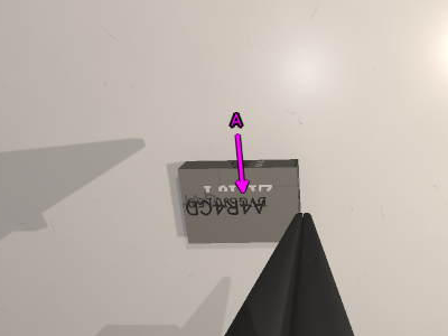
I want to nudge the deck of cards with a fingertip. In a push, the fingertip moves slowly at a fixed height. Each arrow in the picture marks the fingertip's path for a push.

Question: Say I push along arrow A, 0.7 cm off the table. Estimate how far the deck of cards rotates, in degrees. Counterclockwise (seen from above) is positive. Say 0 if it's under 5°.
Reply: 0
